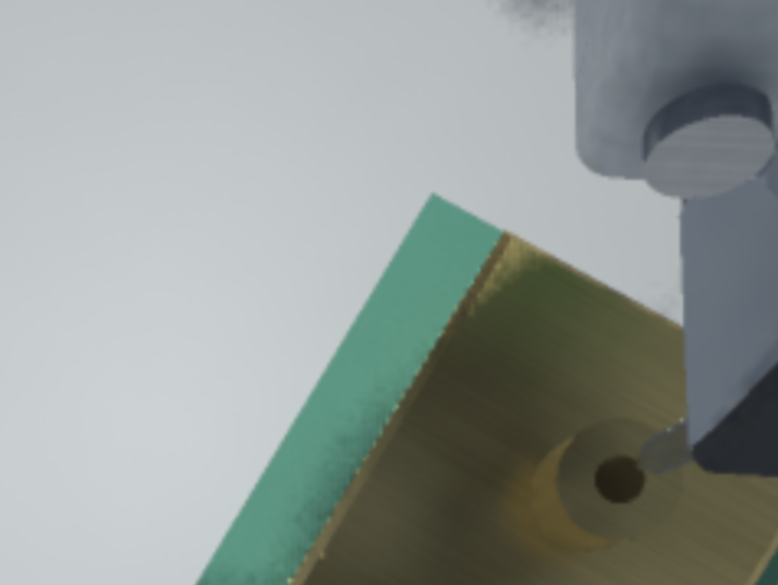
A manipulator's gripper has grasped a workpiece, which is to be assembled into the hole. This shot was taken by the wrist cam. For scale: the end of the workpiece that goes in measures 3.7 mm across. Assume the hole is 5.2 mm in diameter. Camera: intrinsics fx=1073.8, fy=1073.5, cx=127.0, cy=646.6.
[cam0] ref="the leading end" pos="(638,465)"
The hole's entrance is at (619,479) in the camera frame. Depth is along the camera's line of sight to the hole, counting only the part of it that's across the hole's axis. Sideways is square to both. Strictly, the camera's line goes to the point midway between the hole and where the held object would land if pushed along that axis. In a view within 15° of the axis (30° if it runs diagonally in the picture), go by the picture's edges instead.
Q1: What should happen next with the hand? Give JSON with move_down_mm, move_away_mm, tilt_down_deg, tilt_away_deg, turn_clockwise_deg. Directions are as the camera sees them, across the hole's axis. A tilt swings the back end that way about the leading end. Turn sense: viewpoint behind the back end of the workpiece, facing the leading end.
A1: {"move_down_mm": 0.4, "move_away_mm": -0.5, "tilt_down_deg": 0, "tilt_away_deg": 0, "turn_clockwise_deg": 0}

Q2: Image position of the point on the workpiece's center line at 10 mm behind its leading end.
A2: (679,445)

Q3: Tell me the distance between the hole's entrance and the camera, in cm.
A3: 12.7 cm

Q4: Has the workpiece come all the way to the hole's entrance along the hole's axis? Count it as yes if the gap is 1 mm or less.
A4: No

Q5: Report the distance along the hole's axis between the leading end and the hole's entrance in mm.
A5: 4.4 mm

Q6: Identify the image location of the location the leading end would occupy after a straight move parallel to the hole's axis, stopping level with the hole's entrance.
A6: (622,473)

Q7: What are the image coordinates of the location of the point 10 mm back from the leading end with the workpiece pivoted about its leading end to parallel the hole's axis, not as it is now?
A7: (679,445)
